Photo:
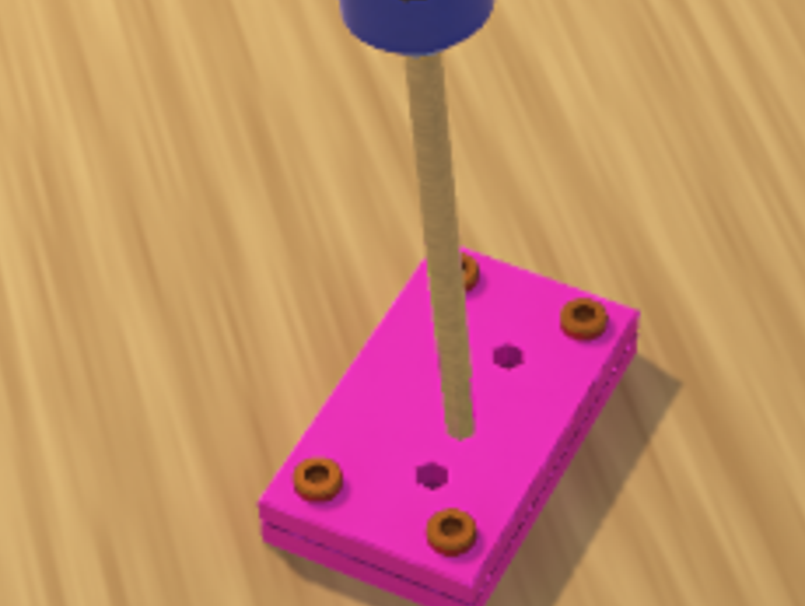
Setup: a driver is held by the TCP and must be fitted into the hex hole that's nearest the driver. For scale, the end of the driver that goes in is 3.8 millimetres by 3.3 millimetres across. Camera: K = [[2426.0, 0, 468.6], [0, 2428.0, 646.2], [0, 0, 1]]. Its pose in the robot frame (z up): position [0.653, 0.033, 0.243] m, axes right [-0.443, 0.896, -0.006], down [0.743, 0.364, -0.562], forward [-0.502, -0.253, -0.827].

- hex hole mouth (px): (432, 475)
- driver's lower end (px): (461, 429)
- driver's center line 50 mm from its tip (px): (428, 106)
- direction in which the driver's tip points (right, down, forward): [0.06, 0.57, 0.82]
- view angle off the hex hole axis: 38°
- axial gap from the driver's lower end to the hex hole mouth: 15.3 mm
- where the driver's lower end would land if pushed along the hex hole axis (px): (462, 509)

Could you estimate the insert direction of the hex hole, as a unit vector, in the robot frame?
[0.00, 0.00, -1.00]

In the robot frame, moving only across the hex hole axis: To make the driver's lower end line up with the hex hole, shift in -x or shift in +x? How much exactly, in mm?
-x, 3.1 mm

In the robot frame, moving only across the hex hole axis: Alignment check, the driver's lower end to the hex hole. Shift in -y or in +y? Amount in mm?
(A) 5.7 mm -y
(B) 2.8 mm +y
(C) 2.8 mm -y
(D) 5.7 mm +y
A

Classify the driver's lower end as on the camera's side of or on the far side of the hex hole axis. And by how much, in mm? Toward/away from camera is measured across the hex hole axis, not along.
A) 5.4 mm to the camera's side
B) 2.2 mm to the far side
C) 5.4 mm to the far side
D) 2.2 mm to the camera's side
A

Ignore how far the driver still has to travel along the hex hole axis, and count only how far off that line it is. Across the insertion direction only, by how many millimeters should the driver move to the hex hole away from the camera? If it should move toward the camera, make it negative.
+5.4 mm

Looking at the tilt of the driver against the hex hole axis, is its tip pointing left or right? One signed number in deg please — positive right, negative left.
3

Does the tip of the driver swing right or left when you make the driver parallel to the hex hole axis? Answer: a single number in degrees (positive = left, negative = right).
3

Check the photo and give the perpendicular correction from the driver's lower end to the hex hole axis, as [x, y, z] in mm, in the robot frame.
[-3.1, -5.7, 0.0]

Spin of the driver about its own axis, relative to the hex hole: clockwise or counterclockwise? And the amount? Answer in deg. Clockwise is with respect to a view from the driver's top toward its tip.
Unclear from this view: probably between 32° clockwise and 2° counterclockwise. A closer look or another angle would help.
